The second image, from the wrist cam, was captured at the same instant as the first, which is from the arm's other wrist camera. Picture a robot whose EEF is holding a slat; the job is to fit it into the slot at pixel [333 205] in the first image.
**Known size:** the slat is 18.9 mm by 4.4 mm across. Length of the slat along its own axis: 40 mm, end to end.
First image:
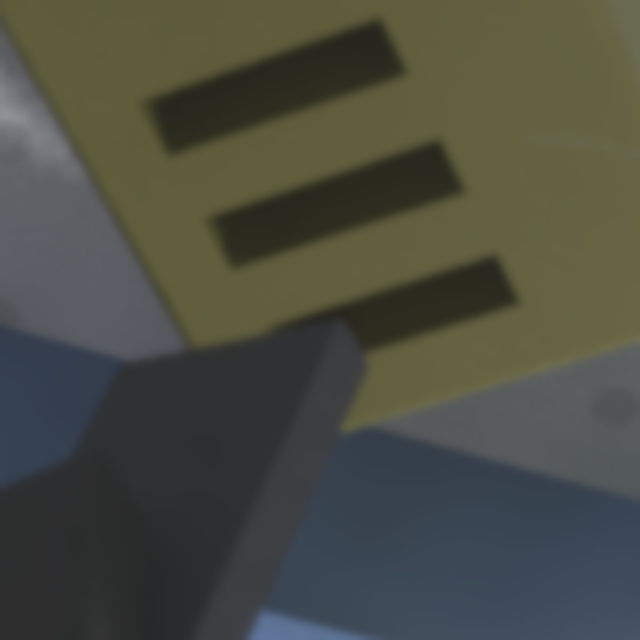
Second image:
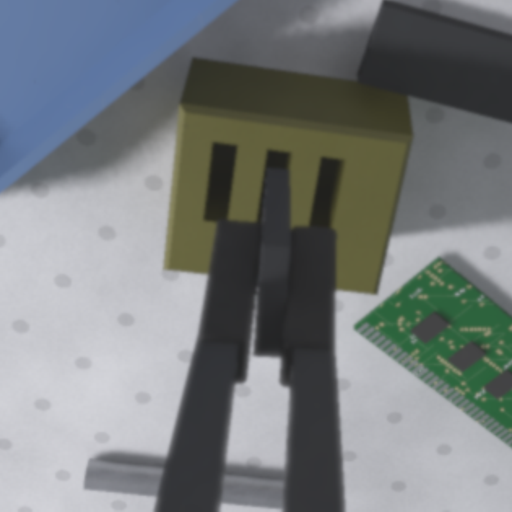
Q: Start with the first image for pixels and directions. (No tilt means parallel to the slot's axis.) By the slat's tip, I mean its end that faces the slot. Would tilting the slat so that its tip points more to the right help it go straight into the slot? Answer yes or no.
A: no

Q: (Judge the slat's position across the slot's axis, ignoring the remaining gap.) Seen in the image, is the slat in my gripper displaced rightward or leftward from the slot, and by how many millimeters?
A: Leftward, 5 mm

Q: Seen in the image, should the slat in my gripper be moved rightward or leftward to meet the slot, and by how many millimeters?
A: Rightward, 5 mm

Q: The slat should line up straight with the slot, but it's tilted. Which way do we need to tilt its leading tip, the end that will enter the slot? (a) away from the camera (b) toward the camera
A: a

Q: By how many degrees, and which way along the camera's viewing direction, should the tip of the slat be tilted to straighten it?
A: 8° away from the camera

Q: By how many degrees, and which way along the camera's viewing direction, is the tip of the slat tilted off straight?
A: 8° toward the camera

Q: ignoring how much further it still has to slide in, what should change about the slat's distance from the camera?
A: make it closer

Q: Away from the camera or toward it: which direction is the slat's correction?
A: Toward the camera.

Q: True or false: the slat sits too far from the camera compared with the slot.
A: True

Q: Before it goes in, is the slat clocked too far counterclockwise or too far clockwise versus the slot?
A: counterclockwise
